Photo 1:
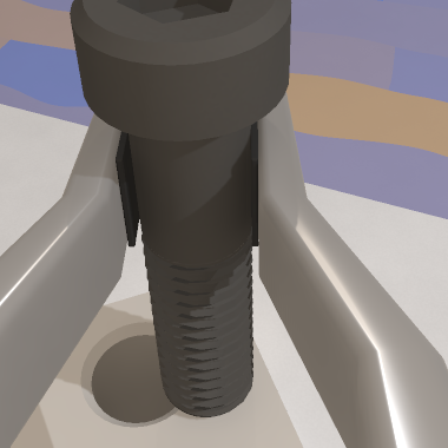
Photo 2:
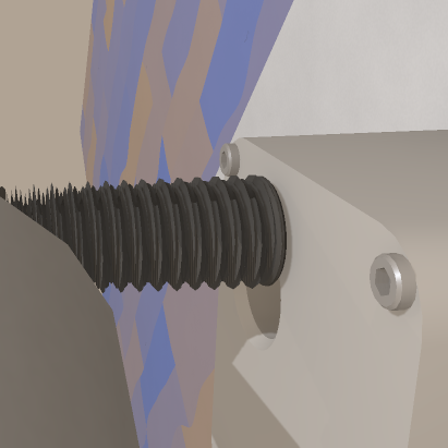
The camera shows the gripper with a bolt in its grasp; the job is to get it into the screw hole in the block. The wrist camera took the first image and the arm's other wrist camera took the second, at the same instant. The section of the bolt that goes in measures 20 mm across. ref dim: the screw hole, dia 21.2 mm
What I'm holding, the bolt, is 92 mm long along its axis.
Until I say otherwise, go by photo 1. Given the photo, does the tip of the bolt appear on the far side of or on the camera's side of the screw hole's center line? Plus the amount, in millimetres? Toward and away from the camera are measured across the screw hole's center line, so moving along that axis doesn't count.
4.2 mm to the camera's side
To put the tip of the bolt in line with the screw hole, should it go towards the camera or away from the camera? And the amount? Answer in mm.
4.2 mm away
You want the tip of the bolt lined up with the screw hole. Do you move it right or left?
Left
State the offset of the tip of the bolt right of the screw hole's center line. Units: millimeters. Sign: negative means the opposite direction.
14.1
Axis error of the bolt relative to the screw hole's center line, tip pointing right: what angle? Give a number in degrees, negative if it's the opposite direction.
1
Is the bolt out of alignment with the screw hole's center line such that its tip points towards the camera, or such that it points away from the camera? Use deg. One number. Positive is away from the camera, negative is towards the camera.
-1
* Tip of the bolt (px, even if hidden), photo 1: [207, 376]
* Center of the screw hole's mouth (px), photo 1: [140, 371]
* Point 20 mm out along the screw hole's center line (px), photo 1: [131, 313]
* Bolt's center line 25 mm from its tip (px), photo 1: [202, 300]
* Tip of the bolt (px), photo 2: [265, 230]
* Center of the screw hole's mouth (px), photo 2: [253, 282]
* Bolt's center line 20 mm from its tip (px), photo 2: [150, 234]
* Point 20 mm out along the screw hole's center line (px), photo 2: [147, 285]
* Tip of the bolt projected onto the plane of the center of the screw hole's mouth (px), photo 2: [272, 230]
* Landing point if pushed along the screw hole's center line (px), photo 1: [207, 379]
